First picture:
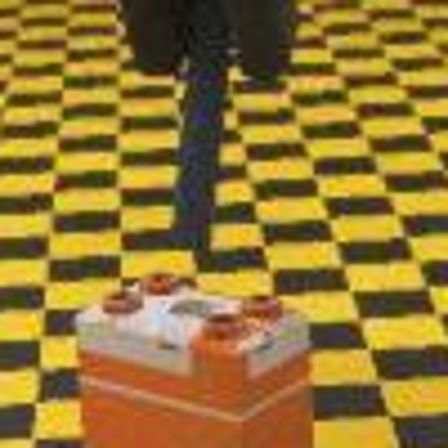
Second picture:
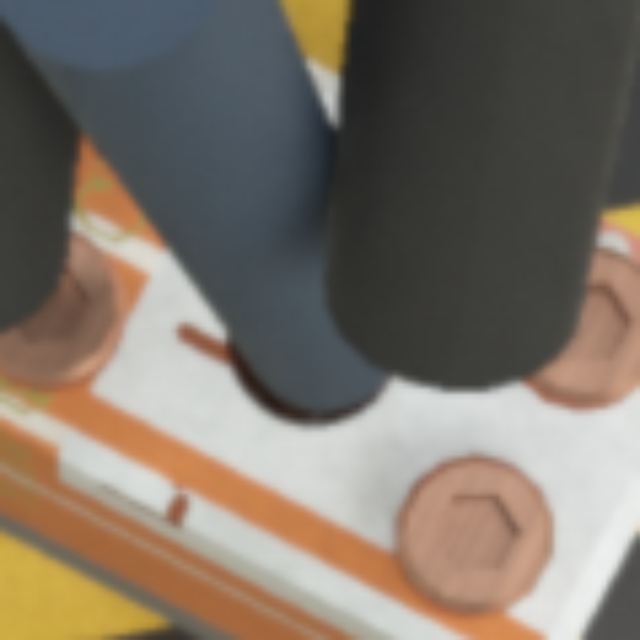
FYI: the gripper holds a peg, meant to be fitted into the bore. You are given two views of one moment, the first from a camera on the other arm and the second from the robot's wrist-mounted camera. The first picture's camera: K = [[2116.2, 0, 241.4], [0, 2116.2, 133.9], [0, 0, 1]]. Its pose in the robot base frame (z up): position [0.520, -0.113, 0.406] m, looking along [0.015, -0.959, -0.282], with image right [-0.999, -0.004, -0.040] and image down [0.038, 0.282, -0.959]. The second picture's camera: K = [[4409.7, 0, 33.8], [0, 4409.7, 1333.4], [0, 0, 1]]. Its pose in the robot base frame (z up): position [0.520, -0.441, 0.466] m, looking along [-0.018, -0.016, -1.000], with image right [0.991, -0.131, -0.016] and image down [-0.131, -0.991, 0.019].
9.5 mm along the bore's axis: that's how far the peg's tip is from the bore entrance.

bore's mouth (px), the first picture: (192, 308)
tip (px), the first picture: (190, 244)
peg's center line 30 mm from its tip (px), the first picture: (210, 46)
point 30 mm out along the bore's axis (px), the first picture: (182, 113)
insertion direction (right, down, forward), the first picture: [0.04, 0.96, 0.28]
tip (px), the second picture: (326, 325)
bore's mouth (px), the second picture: (313, 339)
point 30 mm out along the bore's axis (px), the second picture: (358, 146)
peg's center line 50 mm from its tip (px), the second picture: (157, 25)
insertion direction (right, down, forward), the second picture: [0.02, -0.02, 1.00]
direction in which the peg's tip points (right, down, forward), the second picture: [0.15, -0.07, 0.99]
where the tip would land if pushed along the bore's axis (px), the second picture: (313, 376)
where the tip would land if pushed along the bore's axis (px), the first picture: (193, 304)
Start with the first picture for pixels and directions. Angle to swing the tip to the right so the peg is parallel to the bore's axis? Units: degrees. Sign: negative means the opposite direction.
8
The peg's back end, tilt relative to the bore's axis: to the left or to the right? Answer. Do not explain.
right
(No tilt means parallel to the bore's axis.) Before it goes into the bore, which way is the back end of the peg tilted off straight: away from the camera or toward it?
The back end is tilted 2° away from the camera.
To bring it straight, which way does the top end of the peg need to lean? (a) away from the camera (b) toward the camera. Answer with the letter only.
b
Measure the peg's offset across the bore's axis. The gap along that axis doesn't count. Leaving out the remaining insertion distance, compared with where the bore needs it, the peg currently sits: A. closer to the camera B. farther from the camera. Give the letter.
B
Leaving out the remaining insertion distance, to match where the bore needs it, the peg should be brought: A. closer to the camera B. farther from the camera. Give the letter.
A
